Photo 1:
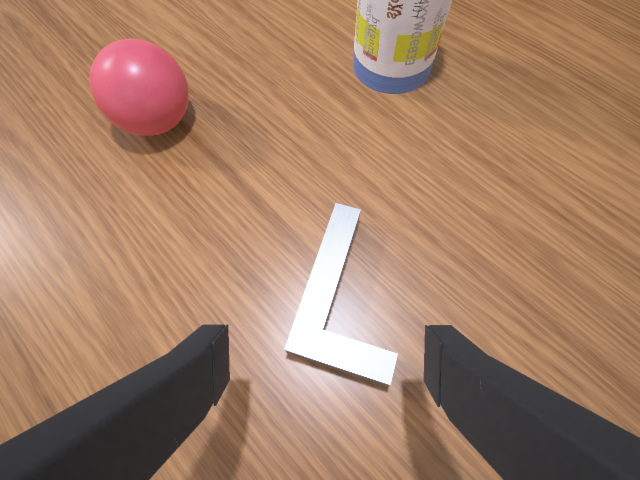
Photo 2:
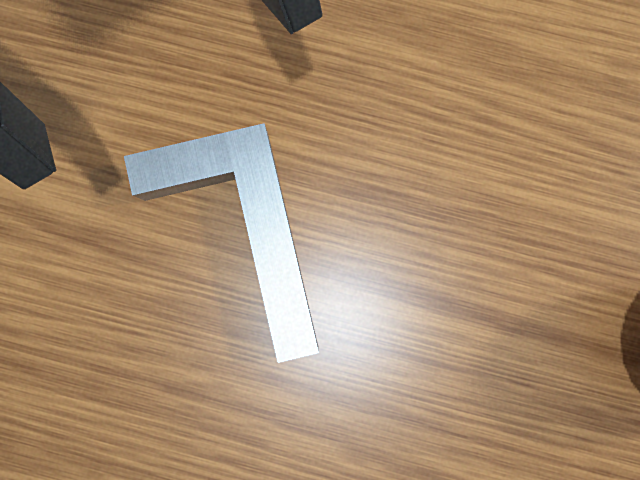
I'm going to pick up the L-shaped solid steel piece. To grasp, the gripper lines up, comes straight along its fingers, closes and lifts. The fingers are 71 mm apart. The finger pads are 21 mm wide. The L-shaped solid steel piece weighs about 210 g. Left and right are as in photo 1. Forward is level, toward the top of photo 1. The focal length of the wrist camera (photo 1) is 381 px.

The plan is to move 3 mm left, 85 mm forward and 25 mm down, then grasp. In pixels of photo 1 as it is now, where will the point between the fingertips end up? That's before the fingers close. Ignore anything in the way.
[318, 189]

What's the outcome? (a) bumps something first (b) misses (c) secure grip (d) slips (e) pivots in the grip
b
